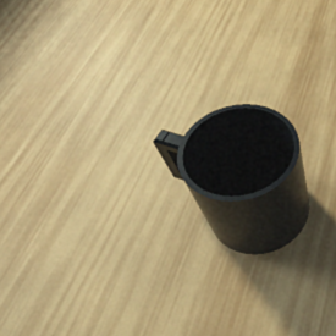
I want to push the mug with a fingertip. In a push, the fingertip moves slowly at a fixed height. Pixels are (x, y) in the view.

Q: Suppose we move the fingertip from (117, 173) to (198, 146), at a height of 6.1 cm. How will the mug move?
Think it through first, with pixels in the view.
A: In the view, it goes mostly right.
The center of mass is at (245, 184). Projected to the push's height, it's at (236, 162).
The push's line passes above the center of mass.
Pushing right, above the center of mass, turns it clockwise.
Answer: It slides, and turns clockwise by about 20° (seen from above).
